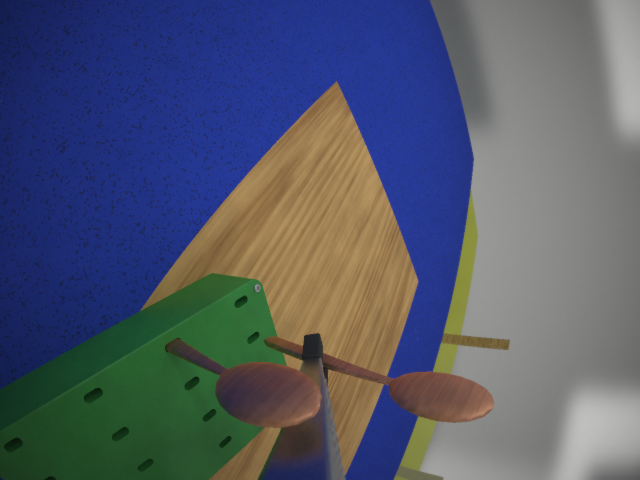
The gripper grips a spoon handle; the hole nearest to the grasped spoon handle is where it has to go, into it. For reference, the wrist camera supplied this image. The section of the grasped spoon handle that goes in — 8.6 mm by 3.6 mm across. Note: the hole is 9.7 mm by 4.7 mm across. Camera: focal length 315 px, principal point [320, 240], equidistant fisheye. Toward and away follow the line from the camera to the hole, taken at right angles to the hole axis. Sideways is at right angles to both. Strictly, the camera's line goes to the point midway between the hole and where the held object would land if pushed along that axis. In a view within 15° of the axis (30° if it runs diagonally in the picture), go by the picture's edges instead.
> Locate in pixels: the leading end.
[267, 339]
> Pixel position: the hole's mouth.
[253, 337]
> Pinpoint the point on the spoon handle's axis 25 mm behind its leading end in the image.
[300, 352]
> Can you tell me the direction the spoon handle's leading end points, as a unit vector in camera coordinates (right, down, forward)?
[-0.76, -0.03, 0.65]
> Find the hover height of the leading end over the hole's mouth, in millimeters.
11.3
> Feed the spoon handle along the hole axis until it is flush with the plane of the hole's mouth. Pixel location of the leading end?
[253, 335]
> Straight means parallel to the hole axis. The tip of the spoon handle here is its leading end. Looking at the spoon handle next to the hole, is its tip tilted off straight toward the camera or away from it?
Its tip is tilted off away from the camera.
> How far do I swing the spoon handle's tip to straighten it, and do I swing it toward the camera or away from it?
3°, toward the camera
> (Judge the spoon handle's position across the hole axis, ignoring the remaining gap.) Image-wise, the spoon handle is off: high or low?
High
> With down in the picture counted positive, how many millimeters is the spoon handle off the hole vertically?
-1.4 mm
